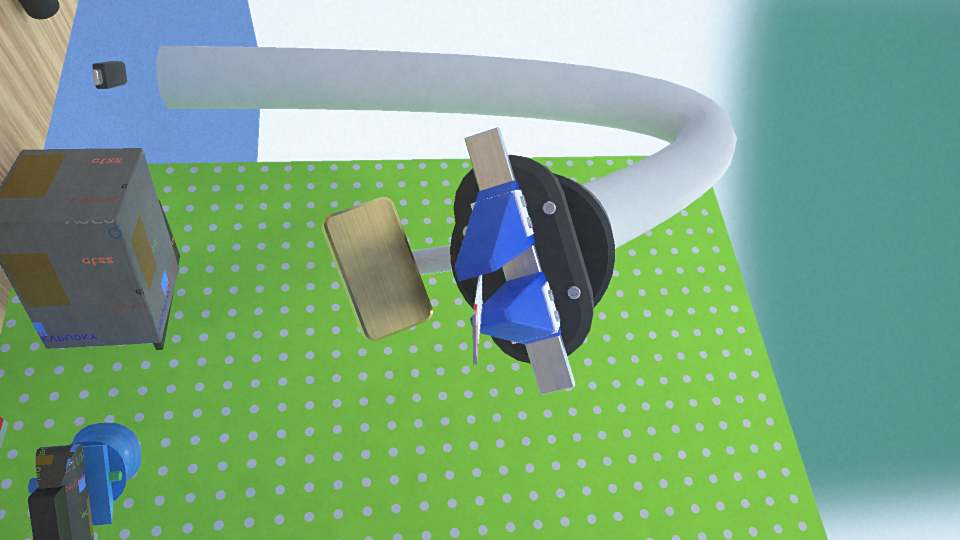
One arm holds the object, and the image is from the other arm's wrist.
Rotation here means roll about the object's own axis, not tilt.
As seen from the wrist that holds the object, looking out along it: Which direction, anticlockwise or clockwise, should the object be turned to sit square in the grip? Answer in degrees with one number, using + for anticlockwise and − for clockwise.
-16
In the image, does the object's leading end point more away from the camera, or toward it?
toward
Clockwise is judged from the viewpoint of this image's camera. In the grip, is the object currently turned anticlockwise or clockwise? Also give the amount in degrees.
clockwise, 16°
